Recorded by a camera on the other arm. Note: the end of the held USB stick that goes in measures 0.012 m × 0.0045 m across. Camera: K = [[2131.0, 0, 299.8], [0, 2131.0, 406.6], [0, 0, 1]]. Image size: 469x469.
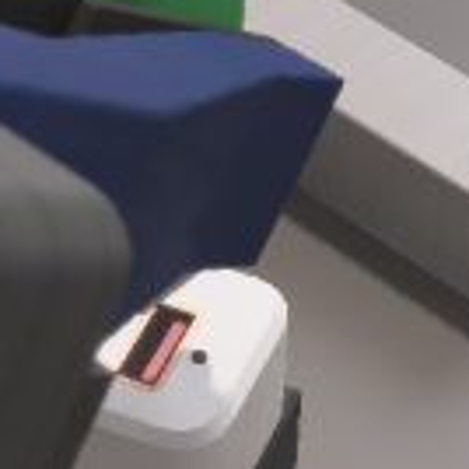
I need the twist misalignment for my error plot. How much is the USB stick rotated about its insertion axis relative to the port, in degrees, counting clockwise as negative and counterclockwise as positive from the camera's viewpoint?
-19°
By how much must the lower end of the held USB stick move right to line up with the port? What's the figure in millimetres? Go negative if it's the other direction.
-0.9
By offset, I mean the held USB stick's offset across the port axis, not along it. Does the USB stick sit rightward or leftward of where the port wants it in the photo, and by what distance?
Rightward, 0.9 mm
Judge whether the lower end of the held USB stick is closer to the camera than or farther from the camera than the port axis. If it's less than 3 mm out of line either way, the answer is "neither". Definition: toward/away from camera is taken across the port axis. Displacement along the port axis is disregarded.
neither
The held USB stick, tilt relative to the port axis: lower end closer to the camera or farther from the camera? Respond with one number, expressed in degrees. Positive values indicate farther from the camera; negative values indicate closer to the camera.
0
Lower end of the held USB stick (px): (165, 280)
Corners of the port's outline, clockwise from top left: (159, 302), (197, 314), (154, 387), (114, 374)
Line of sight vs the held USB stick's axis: 45°
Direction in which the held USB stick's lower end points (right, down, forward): [-0.05, 0.66, 0.75]
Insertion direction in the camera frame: [-0.05, 0.66, 0.75]
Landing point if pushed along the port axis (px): (164, 346)
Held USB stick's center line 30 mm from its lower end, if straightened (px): (165, 70)
